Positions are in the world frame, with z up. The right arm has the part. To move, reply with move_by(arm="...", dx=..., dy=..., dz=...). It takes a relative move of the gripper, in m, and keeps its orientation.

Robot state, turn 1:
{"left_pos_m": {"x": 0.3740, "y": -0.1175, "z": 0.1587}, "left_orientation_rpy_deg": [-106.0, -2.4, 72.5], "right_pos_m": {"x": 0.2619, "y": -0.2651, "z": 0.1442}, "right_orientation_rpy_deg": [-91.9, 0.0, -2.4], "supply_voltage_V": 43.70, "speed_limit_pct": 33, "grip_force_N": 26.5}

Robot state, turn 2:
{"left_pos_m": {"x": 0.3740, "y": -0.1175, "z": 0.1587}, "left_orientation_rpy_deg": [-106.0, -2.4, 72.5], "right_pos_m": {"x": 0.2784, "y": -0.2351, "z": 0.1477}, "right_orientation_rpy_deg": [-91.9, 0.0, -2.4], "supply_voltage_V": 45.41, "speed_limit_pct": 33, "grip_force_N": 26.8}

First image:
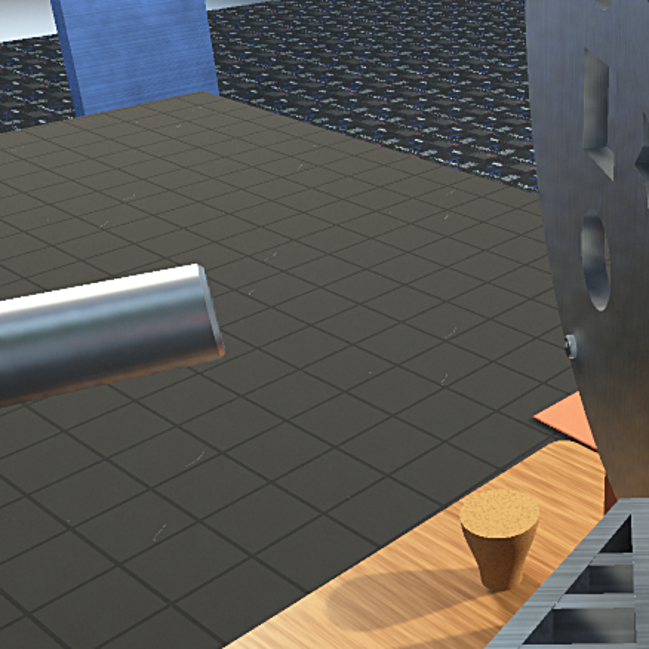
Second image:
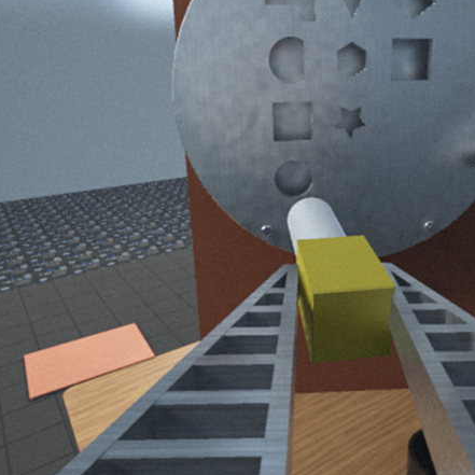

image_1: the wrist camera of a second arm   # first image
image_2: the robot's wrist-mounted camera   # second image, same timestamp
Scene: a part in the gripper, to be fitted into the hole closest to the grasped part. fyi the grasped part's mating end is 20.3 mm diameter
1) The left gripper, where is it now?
{"x": 0.3740, "y": -0.1175, "z": 0.1587}
